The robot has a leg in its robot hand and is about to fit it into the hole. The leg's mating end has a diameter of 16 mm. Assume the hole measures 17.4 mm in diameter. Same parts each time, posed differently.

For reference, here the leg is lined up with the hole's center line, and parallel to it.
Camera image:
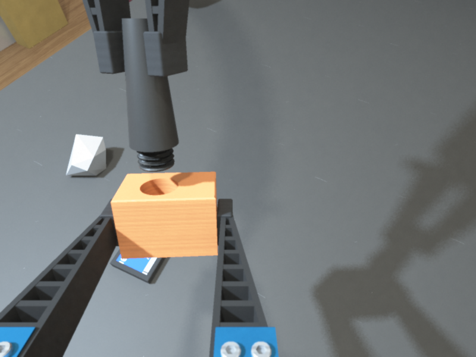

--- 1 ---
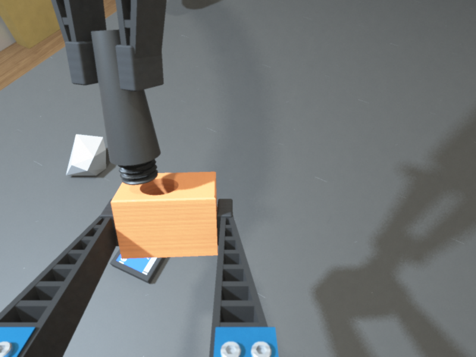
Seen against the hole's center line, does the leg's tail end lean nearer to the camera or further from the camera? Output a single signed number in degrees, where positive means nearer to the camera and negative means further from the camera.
-1

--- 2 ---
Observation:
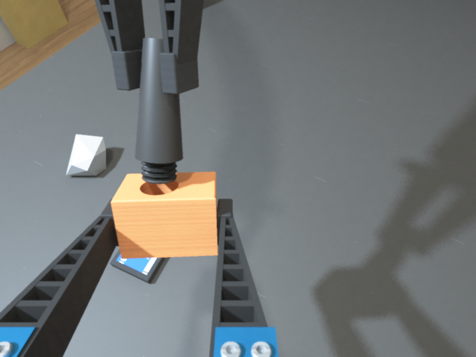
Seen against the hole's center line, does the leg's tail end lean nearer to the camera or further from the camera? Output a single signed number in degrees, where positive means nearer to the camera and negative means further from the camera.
-6

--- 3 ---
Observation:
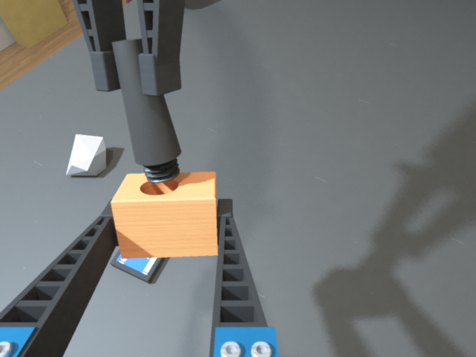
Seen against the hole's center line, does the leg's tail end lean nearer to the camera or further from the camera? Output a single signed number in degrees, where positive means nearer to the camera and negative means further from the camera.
0

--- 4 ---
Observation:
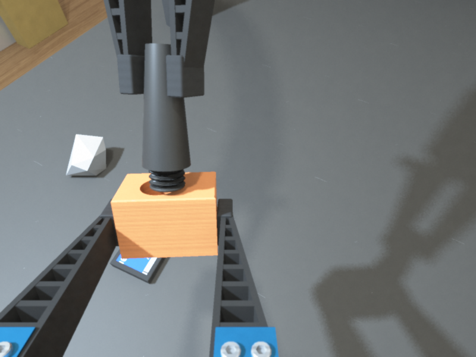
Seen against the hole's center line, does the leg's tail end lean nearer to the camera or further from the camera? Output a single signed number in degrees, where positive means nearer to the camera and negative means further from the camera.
-7

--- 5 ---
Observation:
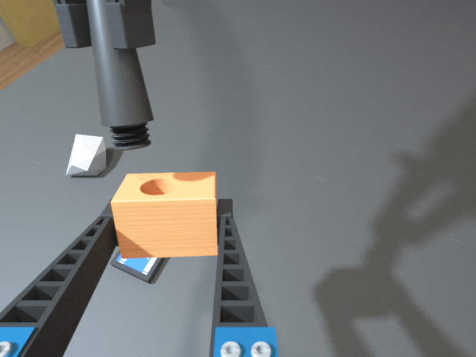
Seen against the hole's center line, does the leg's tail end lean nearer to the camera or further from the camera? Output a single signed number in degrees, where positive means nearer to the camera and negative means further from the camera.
-10

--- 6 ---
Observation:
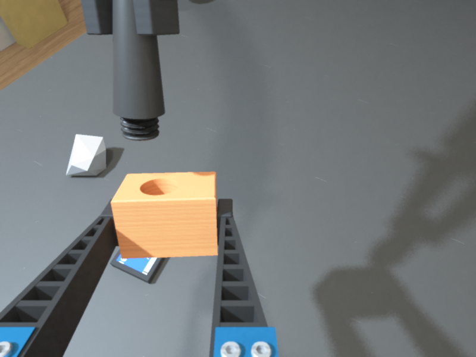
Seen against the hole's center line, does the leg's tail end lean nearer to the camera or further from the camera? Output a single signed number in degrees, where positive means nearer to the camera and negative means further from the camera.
3

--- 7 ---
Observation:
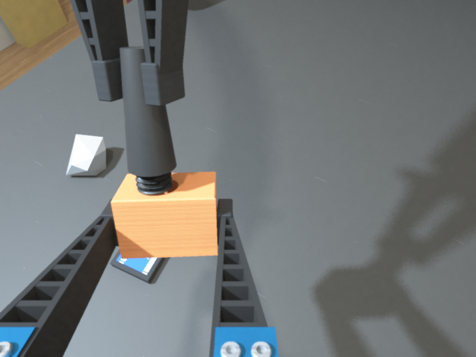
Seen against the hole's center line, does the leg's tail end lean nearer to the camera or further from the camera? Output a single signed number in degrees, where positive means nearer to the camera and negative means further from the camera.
0
